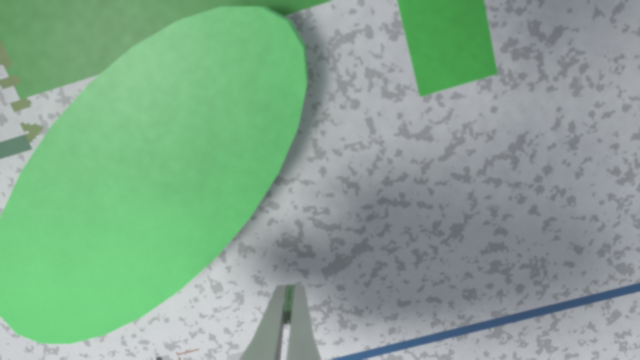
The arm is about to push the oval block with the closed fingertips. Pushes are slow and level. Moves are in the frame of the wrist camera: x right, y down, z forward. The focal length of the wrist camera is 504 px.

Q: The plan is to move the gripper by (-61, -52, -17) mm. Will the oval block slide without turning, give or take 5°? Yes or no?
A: No

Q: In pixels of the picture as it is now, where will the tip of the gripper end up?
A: (75, 123)

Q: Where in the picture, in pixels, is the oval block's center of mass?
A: (146, 185)
